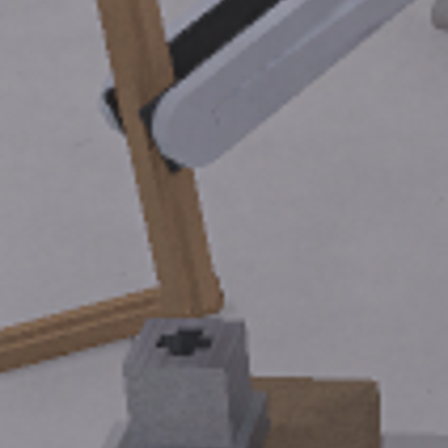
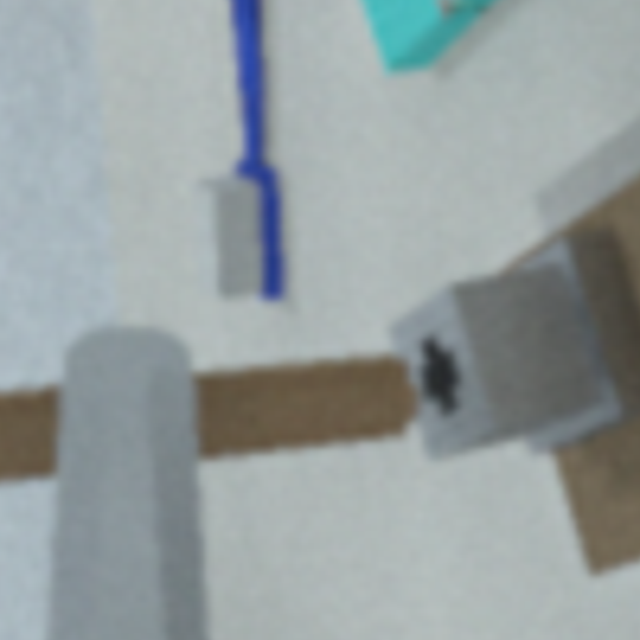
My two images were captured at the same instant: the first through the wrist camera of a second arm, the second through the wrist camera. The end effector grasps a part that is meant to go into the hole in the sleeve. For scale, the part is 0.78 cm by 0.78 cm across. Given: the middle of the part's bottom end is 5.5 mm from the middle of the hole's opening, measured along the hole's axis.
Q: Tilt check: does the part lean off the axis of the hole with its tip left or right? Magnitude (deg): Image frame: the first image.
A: 6 deg right

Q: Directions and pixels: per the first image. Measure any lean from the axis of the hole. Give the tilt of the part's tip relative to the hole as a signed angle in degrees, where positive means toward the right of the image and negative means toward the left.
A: +6°

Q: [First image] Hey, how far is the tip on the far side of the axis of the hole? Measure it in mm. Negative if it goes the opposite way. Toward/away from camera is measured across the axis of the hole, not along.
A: 1.0

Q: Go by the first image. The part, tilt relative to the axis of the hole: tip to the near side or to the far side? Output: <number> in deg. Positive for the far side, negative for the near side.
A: -2

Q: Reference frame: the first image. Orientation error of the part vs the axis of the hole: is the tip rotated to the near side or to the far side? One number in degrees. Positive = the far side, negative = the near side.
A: -2

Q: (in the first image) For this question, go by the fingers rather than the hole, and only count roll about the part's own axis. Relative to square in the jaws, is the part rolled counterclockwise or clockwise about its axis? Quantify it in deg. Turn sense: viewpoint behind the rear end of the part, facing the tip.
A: Hard to tell from this view: probably between 5 deg clockwise and 27 deg counterclockwise. A closer look or another angle would help.

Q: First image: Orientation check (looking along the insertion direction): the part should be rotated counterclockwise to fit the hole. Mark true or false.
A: True
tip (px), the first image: (191, 304)
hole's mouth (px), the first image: (184, 341)
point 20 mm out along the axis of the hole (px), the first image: (172, 217)
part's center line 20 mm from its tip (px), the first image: (165, 178)
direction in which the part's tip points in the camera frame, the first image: [0.19, 0.89, 0.41]
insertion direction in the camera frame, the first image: [0.09, 0.89, 0.44]
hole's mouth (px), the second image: (439, 375)
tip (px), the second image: (401, 394)
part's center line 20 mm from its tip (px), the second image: (214, 414)
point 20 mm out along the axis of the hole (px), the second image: (262, 416)
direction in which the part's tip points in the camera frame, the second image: [0.95, -0.09, 0.31]
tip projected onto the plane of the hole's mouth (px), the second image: (448, 383)
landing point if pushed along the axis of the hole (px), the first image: (194, 337)

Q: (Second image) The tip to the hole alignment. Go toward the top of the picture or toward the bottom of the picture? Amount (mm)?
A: 1.0 mm up

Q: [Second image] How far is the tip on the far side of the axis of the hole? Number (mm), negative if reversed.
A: -1.5
